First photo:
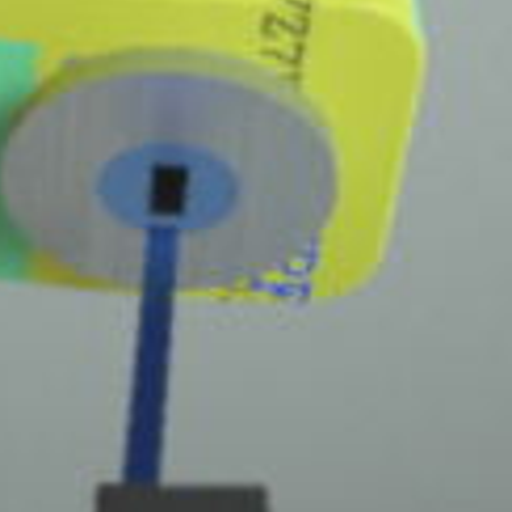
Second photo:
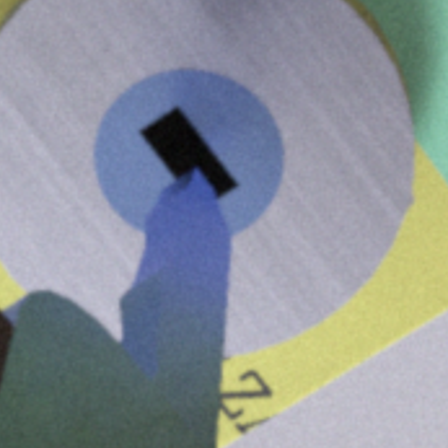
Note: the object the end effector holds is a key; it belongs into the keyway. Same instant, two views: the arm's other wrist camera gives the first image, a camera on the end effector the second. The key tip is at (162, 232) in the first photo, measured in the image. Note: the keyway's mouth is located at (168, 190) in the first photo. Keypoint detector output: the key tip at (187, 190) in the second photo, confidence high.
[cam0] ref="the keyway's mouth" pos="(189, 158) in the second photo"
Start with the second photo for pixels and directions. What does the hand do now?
It's lined up and straight, so push it straight in.
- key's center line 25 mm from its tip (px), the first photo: (141, 468)
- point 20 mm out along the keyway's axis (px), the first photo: (153, 363)
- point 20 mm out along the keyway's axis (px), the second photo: (171, 296)
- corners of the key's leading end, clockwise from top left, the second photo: (161, 189), (195, 167), (213, 190), (179, 212)
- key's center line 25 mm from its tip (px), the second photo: (163, 383)
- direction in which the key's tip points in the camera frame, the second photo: [0.00, -0.36, 0.93]
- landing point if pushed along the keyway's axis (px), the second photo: (191, 157)
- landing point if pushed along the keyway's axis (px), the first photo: (166, 190)

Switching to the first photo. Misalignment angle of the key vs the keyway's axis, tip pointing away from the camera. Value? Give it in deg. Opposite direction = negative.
0
